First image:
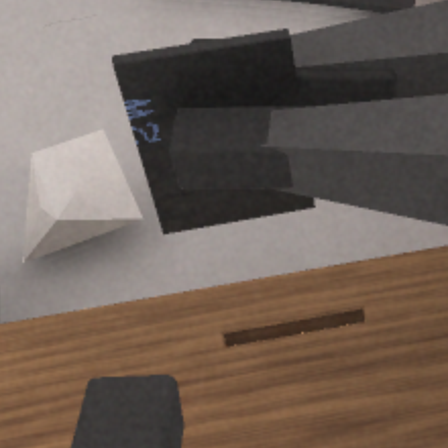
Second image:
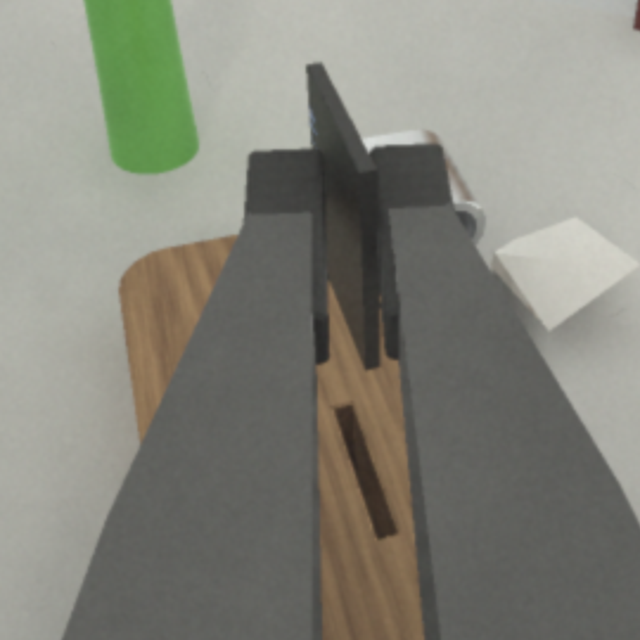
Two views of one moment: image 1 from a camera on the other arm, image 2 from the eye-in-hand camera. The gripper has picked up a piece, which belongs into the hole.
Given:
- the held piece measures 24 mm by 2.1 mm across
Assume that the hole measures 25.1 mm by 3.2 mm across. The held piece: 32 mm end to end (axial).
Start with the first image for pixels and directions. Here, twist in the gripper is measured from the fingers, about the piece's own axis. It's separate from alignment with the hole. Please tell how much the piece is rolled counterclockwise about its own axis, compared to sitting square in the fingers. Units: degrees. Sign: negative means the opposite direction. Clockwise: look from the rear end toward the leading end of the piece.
14
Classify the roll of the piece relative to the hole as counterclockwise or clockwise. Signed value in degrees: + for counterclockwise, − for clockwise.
1
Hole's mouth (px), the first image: (294, 326)
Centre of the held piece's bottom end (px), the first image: (239, 217)
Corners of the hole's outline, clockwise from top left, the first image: (223, 332), (362, 307), (365, 320), (225, 345)
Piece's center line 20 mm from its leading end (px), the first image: (217, 116)
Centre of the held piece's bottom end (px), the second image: (347, 308)
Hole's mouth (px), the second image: (363, 466)
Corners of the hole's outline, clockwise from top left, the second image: (333, 407), (352, 402), (398, 532), (377, 538)
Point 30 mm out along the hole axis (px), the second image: (358, 325)
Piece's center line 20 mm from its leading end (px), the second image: (342, 193)
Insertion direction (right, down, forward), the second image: [-0.02, 0.78, 0.63]
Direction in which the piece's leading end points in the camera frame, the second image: [-0.02, 0.78, 0.63]
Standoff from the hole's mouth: 28 mm
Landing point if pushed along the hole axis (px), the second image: (353, 439)
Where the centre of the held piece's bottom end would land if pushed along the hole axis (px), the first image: (264, 332)
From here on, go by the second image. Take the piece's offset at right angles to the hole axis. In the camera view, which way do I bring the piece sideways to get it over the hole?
To the right
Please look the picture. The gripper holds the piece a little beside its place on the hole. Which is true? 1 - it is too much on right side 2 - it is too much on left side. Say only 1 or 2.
2
